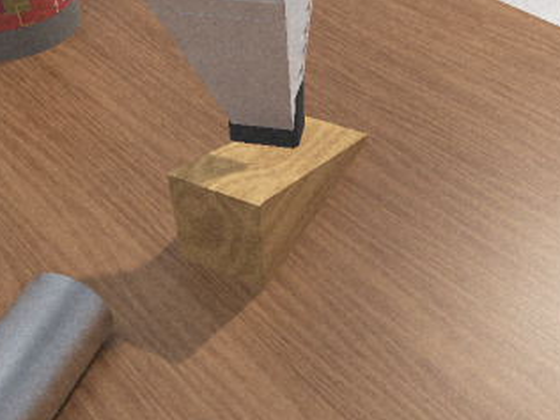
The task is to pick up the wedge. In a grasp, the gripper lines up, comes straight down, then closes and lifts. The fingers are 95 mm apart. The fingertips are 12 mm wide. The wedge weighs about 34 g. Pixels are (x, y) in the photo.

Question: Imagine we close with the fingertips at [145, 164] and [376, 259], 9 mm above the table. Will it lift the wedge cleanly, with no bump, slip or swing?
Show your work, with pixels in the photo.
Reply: Way in: clear.
The fingers overlap it by 22 mm from their tips.
Width at the pads: 32 mm
Once gripped, the pads press on it head-on.
Weight: about 34 g
Center of mass: [265, 187], 8 mm horizontally from the middle of where it's gripped
The pads can hold that.
Answer: Yes.
